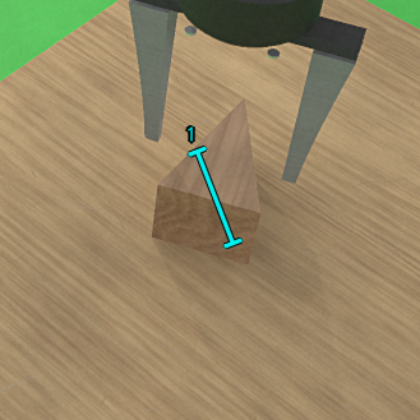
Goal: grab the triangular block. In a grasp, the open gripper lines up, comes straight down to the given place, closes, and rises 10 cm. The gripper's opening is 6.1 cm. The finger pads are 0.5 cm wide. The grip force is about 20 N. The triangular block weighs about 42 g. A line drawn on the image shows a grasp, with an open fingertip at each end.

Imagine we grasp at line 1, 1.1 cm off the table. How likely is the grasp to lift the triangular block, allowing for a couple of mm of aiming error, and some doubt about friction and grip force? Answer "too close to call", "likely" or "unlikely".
unlikely
